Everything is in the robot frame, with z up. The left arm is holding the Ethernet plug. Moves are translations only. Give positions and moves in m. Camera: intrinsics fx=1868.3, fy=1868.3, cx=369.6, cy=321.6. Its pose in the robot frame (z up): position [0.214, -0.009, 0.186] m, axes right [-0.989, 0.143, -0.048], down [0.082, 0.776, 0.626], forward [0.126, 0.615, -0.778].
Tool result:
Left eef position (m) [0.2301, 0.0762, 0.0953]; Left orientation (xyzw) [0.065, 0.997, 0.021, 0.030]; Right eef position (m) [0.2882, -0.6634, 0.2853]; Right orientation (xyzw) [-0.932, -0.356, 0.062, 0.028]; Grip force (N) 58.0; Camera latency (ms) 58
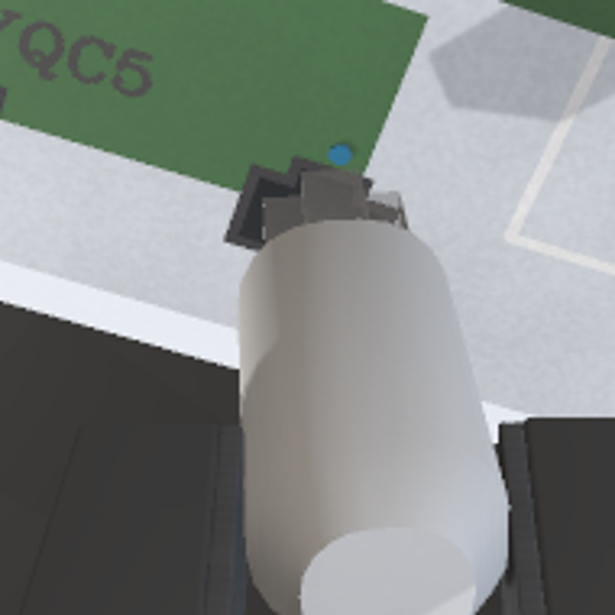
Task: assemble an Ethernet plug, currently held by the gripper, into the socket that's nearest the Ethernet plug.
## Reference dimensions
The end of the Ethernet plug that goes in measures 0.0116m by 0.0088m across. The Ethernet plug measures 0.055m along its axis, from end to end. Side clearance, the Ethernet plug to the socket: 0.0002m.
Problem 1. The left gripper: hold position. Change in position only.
[0.0000, 0.0000, 0.0000]
